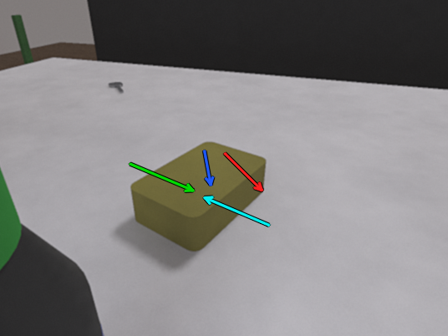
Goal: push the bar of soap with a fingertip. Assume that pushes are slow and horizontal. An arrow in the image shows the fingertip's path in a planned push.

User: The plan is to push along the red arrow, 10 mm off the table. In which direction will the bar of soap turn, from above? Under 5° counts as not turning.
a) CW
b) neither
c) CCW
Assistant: a
